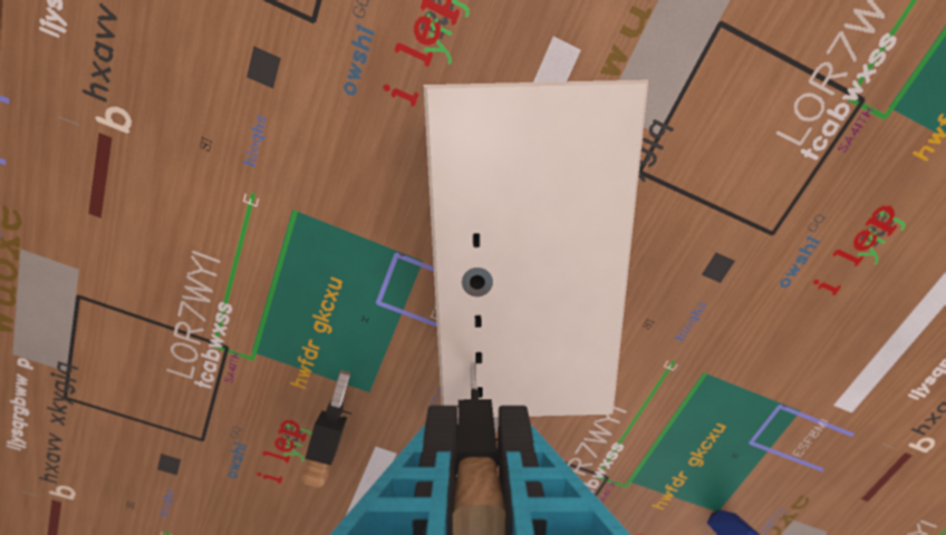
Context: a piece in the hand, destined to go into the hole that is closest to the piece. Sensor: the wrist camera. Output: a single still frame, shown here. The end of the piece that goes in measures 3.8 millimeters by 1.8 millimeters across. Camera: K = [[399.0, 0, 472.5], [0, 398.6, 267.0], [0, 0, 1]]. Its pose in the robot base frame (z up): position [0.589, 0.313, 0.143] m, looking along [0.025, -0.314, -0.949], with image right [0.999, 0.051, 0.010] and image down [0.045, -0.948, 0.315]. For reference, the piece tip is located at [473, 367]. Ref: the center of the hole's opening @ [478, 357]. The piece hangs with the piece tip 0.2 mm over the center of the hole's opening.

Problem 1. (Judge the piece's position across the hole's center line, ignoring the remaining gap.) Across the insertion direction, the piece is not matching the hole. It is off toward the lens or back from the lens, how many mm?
Back from the lens, 3.2 mm.
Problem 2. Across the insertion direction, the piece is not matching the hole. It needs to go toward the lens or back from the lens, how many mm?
Toward the lens, 3.2 mm.
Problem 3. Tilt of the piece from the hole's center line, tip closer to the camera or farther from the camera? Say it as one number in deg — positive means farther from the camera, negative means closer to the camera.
+1
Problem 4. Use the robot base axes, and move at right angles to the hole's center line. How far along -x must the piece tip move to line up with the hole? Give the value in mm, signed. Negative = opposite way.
-1.6
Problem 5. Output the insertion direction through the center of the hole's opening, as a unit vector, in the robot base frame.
[0.00, 0.00, -1.00]
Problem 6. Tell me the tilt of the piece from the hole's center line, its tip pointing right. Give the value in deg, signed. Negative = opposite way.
-1
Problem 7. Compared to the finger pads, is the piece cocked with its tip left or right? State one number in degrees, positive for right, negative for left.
-1
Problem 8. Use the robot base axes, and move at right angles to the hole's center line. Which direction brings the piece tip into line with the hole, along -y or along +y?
+y
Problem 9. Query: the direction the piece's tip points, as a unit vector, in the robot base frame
[-0.01, -0.02, -1.00]
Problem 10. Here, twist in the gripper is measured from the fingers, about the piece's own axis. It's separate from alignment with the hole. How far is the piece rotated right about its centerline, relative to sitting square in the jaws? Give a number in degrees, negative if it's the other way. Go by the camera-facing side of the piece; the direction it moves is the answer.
0
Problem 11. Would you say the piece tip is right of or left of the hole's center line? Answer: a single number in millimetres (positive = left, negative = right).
+1.8
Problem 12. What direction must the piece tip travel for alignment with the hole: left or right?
Right
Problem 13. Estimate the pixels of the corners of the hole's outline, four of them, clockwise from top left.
[475, 351], [482, 351], [482, 363], [475, 363]
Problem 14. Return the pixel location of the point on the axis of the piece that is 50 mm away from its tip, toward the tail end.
[479, 517]
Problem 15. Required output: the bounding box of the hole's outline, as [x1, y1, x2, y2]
[475, 351, 482, 363]
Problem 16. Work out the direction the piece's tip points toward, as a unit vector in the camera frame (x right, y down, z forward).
[-0.02, -0.30, 0.95]
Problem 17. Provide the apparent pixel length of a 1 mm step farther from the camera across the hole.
3.0
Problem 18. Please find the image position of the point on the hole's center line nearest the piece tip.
[478, 358]
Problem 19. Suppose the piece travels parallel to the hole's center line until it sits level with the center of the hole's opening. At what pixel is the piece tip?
[473, 367]
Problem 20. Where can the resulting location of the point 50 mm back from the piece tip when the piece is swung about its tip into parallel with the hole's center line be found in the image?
[475, 521]
